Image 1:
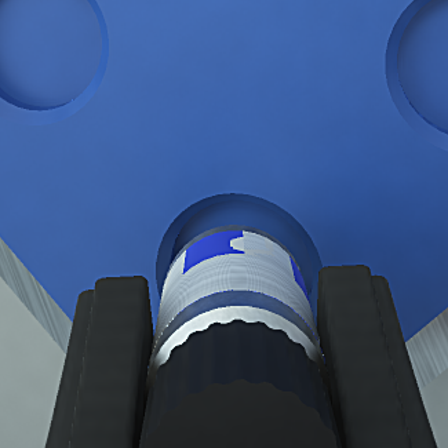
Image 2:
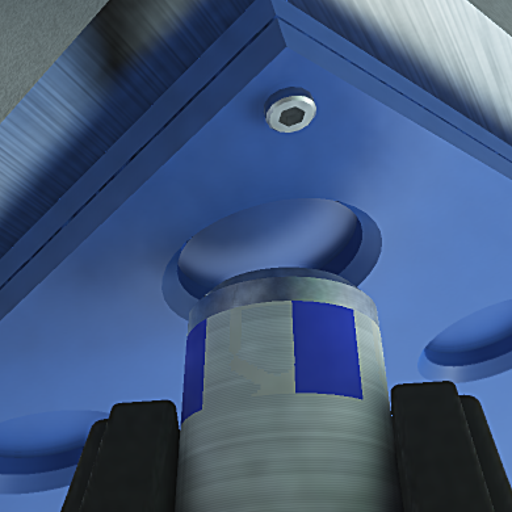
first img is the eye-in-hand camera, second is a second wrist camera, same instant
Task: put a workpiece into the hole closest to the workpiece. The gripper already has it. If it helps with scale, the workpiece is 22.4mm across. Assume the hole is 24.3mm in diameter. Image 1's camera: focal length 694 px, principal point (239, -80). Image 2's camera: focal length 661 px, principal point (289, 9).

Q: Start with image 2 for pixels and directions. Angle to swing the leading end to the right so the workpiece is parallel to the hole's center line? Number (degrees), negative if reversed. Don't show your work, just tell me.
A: -11
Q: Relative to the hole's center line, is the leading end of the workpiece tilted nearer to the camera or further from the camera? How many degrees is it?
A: nearer, 5°
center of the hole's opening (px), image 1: (238, 278)
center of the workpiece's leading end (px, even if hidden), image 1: (234, 292)
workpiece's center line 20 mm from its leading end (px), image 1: (236, 363)
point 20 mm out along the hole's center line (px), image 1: (215, 354)
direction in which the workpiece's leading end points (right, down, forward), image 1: [-0.02, 0.07, 1.00]
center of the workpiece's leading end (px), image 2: (282, 302)
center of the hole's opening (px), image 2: (275, 269)
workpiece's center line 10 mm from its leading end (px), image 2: (285, 393)
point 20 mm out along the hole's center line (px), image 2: (314, 445)
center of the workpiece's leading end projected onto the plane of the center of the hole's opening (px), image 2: (275, 269)
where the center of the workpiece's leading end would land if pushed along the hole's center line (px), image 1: (238, 278)
